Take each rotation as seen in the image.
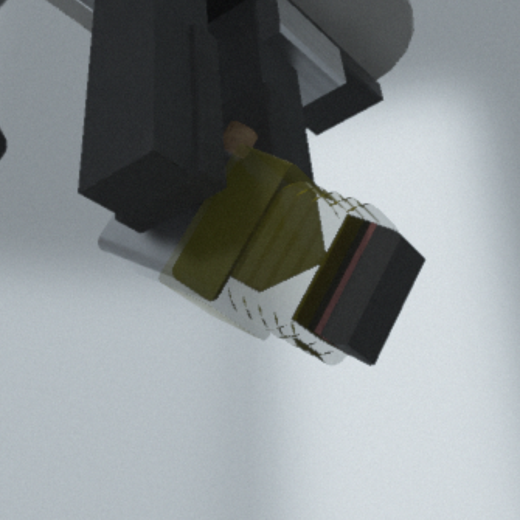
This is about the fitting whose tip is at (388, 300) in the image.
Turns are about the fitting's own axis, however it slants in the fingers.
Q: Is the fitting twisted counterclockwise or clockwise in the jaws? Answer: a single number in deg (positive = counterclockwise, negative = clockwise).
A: -4.7
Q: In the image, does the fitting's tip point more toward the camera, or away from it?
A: Toward
